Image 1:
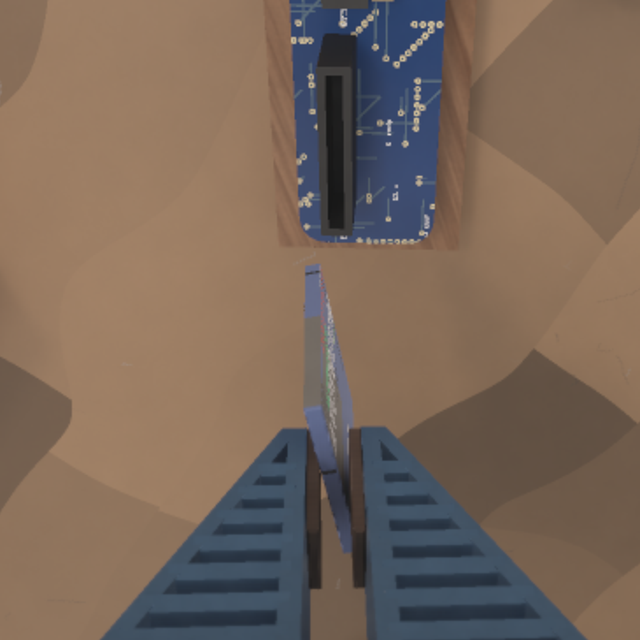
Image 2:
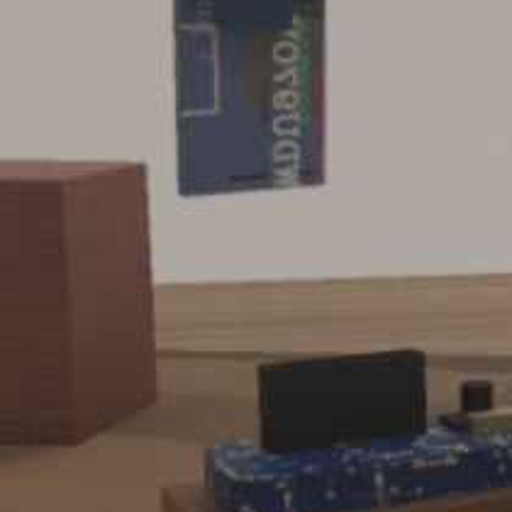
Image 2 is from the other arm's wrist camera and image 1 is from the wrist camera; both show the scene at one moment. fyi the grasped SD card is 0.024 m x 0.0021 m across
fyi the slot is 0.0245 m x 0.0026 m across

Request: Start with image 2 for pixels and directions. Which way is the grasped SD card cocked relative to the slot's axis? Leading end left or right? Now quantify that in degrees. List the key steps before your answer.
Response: Leading end at (253, 190)
20 mm back along its center line: (252, 61)
If it were straight, that would be at (249, 61)
The difference has a component of 3.3 px right
At about 6.72 px/mm, that's 3.3 / 6.72 = 0.5 mm
Its tail end leans asin(0.5 / 20) = 1° that way, so its leading end points left
=> Left, 1°

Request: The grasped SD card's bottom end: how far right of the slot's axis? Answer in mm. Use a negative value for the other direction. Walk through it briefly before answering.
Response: Leading end at (253, 190), slot at (342, 358)
Gap along the axis ≈ 28.6 mm
Pushed straight in, it lands at (260, 368)
Its miss has a component of 82.7 px left
Scale that way ≈ 6.34 px/mm
Offset = 82.7 / 6.34 = 13.0 mm
=> -13.0

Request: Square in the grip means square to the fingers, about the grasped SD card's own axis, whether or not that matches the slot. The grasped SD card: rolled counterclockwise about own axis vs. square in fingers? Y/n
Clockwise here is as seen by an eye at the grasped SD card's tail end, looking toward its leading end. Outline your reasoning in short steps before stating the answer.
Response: Across its leading end, its midline runs from (180, 196) to (322, 184)
Square in the fingers, that would run from (175, 194) to (328, 186)
So it's rolled about 10° counterclockwise
=> Yes

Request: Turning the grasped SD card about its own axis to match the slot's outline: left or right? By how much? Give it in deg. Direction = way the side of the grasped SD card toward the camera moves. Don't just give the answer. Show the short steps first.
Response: Across its leading end, its midline runs from (180, 196) to (322, 184)
Matched to the slot, that would run from (175, 194) to (328, 186)
So it's rolled about 10° right
=> Left, 10°

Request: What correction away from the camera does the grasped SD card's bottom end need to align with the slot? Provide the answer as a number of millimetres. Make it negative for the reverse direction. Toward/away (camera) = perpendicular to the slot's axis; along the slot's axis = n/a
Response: 5.2

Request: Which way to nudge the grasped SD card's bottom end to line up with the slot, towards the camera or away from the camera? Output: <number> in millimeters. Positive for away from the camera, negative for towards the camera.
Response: 5.2

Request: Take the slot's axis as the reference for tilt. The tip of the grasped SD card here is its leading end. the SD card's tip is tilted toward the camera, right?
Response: no
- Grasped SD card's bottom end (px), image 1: (330, 336)
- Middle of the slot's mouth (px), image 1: (335, 156)
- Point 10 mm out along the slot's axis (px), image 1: (330, 185)
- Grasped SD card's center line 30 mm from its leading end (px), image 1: (333, 475)
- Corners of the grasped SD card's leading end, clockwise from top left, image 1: (305, 265), (320, 262), (352, 400), (338, 403)
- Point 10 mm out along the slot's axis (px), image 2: (341, 298)
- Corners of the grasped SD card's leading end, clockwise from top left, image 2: (177, 195), (319, 183), (325, 185), (183, 197)
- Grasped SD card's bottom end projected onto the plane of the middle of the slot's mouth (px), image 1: (342, 238)
